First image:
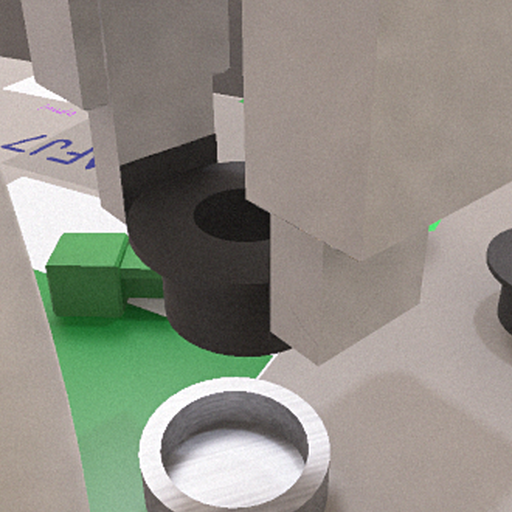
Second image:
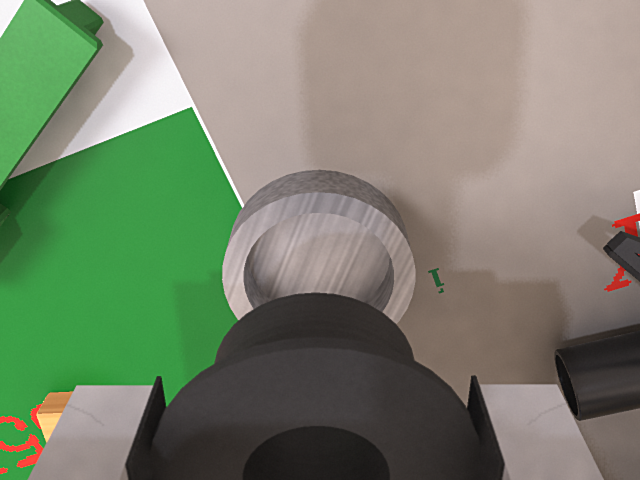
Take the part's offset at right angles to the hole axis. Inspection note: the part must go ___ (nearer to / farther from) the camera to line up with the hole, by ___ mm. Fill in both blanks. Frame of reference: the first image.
Nearer to, 3.1 mm
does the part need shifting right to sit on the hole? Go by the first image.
no
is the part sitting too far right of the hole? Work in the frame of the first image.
yes
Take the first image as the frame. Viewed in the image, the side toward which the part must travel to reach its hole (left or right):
Left
